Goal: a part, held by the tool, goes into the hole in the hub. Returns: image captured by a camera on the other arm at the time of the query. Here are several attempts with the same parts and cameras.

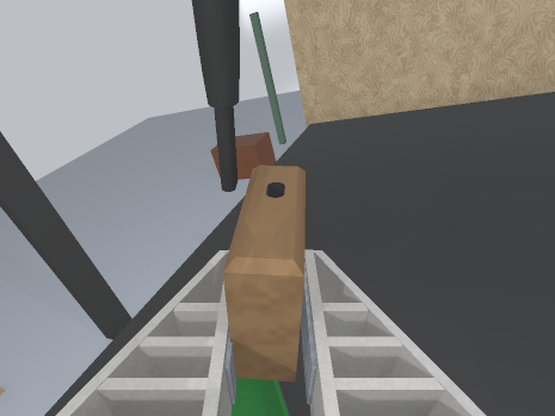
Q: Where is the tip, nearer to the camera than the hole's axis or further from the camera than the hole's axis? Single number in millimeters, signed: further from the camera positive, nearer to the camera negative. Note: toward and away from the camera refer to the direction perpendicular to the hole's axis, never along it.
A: 0.6

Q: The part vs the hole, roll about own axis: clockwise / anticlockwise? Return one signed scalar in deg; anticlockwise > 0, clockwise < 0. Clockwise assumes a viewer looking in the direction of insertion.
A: 1

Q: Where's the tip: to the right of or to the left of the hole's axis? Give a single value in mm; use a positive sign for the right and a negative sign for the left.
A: -7.7

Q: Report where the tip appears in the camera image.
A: (230, 185)

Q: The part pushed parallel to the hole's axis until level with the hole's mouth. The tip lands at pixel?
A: (230, 189)

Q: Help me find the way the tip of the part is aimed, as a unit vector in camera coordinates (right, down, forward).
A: [0.00, 0.76, 0.66]

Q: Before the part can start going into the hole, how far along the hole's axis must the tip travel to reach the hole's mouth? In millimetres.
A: 0.7 mm

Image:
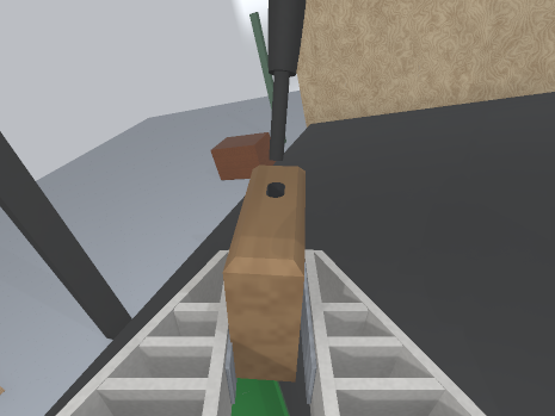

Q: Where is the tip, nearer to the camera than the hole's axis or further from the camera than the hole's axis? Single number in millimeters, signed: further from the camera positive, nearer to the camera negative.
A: 4.1

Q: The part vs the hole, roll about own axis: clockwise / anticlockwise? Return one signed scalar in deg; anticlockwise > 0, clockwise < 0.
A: 0

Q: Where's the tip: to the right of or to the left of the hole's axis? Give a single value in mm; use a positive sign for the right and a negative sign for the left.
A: 0.0

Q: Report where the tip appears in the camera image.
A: (276, 159)

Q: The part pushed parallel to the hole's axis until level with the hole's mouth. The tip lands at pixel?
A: (275, 179)

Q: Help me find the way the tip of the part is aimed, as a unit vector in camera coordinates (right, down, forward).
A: [-0.07, 0.92, 0.39]

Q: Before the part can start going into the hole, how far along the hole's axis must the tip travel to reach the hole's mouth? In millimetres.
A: 3.5 mm

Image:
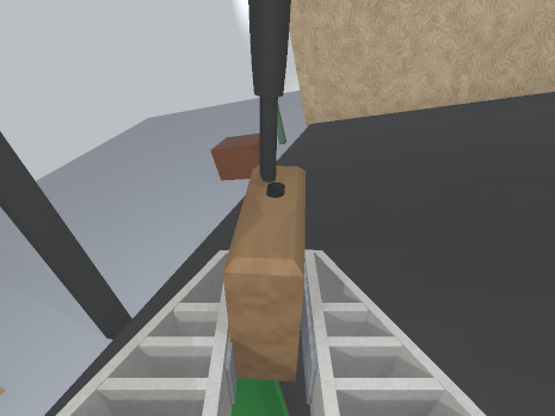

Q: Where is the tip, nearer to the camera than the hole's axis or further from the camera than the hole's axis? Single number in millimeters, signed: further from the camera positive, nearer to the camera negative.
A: 3.1

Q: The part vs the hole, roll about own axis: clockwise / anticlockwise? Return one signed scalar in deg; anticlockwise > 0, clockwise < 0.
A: 14

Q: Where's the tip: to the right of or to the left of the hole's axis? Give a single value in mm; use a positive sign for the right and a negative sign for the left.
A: -1.4

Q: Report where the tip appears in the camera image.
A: (267, 177)

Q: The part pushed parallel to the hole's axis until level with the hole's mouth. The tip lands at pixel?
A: (267, 181)

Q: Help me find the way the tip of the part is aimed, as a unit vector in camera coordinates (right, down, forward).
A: [-0.02, 0.82, 0.58]

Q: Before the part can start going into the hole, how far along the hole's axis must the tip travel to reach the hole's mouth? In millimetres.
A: 0.8 mm

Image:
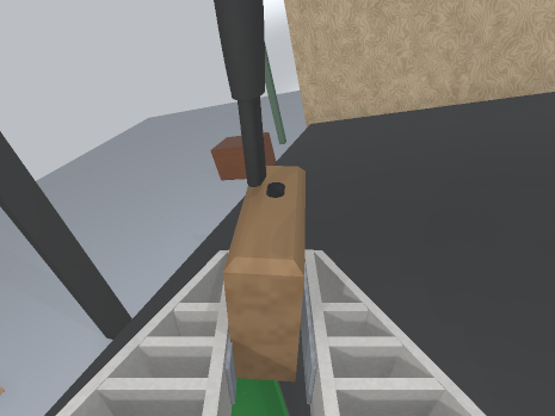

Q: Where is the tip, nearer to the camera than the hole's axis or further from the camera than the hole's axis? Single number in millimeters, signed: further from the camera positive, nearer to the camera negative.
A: -0.5

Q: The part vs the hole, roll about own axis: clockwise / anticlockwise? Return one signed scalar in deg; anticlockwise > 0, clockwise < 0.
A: -11

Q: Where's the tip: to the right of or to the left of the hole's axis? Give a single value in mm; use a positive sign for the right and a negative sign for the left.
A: -3.1

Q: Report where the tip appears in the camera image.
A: (257, 180)

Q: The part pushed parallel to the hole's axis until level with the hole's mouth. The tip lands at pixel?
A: (257, 191)

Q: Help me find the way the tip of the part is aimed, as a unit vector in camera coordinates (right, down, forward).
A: [0.07, 0.76, 0.65]

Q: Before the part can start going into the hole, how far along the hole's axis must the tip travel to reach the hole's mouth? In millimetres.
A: 1.9 mm

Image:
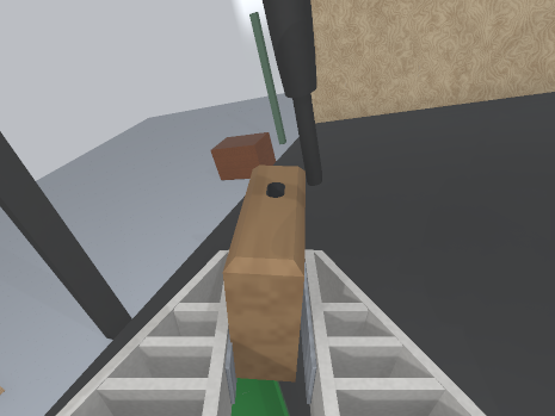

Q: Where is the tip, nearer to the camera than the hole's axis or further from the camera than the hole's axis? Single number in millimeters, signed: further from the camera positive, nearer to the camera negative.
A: -2.0

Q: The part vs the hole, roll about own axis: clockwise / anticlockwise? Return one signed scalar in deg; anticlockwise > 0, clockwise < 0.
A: -2

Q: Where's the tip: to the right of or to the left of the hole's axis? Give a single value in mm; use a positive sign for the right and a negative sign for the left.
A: 6.3

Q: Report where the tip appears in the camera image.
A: (314, 178)

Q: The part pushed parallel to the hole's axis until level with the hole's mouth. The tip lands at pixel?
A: (313, 196)

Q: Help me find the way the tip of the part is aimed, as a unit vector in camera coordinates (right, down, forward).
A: [0.23, 0.74, 0.63]

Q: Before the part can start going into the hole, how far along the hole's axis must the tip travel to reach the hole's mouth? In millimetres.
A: 3.0 mm

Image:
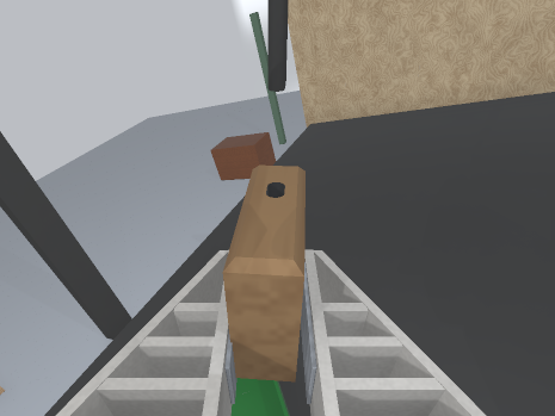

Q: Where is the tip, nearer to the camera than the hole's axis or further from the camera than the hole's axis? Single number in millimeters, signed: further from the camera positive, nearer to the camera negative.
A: 0.0

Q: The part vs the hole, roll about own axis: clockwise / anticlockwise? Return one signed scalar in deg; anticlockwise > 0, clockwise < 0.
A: 0

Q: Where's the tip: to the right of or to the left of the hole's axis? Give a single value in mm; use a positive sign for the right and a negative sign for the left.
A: 0.0

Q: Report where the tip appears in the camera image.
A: (277, 87)

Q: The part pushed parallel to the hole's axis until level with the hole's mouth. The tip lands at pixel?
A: (275, 189)

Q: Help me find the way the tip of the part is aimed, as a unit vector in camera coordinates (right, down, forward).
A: [0.00, 0.76, 0.65]

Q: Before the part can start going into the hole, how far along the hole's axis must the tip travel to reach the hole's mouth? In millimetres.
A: 15.5 mm
